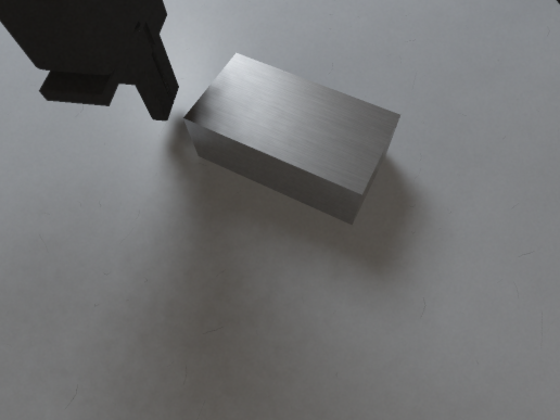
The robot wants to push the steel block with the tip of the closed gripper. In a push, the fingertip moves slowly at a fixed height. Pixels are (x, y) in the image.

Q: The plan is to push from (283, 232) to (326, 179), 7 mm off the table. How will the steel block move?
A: It slides, and turns counterclockwise by about 30° (seen from above).

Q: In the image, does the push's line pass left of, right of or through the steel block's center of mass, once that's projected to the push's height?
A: Right of it

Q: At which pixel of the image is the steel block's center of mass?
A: (292, 136)
